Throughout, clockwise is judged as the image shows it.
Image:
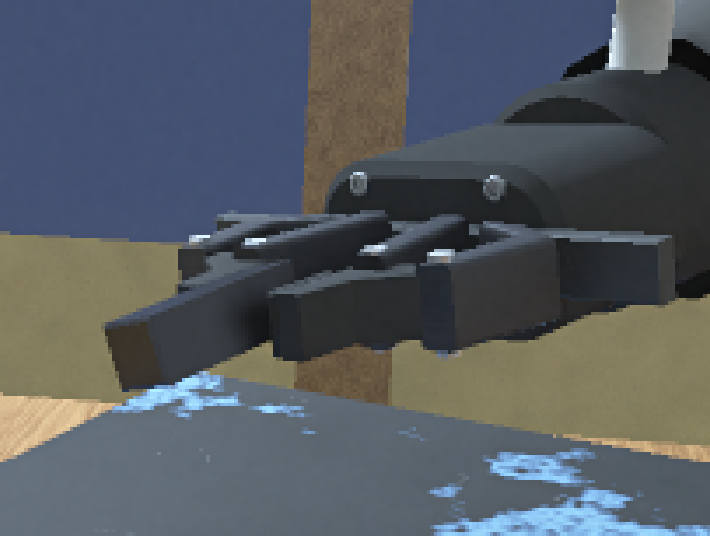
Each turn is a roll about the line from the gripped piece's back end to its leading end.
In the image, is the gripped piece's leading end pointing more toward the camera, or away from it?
toward
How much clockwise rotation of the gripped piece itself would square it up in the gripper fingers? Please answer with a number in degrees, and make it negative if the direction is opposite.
12
